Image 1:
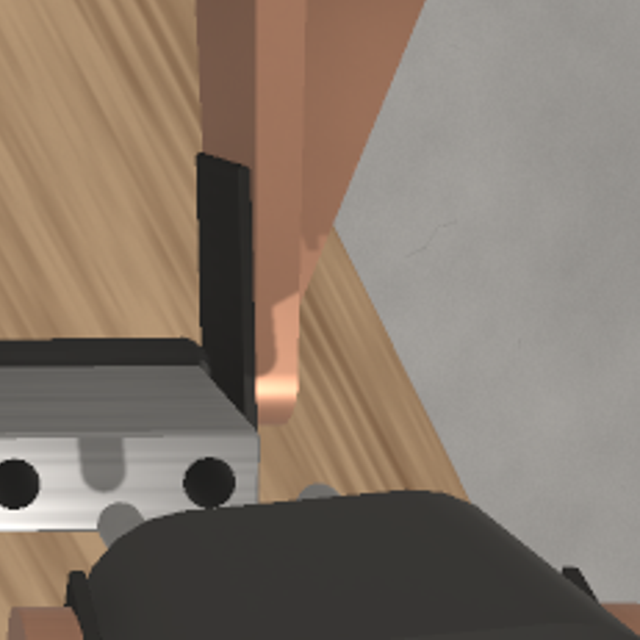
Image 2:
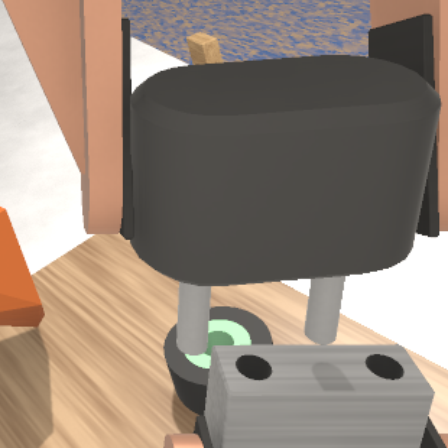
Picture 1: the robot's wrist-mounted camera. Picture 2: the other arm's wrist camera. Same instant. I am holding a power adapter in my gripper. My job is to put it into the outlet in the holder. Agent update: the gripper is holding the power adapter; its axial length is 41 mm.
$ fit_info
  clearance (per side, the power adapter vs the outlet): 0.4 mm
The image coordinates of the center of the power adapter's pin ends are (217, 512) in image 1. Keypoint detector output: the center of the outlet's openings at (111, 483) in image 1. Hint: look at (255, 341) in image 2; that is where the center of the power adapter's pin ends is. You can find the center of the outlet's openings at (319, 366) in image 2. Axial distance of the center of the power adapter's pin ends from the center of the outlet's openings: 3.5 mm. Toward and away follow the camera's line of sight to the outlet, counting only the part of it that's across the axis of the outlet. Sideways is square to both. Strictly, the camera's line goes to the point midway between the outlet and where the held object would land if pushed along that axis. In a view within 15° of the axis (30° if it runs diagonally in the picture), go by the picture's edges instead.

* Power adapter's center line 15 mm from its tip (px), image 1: (282, 592)
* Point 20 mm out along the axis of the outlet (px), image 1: (170, 589)
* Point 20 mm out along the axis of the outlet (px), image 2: (340, 252)
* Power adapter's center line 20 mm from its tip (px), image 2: (267, 226)
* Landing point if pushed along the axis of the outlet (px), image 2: (253, 360)
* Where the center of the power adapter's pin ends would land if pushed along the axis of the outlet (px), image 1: (205, 496)

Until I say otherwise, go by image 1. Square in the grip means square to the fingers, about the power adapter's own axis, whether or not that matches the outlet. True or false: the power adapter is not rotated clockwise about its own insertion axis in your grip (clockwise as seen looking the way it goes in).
True

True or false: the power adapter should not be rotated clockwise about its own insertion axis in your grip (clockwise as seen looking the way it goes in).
False

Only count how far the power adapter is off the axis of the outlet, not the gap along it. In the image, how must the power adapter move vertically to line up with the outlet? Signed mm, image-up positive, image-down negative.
+1.2 mm

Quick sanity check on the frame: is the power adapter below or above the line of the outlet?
Below

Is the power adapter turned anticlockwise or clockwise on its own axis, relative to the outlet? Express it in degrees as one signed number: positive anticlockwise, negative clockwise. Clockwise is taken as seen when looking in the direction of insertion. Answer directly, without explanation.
4

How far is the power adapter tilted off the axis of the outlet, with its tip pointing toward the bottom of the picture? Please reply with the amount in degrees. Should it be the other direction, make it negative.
1

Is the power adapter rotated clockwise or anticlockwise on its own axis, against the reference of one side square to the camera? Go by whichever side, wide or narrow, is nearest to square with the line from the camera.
Clockwise

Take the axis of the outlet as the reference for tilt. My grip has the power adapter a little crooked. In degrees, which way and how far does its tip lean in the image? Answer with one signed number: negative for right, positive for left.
2°
